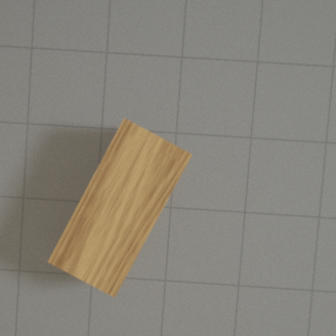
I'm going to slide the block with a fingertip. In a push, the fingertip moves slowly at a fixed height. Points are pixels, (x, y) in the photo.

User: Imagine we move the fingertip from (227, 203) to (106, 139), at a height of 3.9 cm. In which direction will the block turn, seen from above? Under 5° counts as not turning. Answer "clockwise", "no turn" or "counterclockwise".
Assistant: counterclockwise
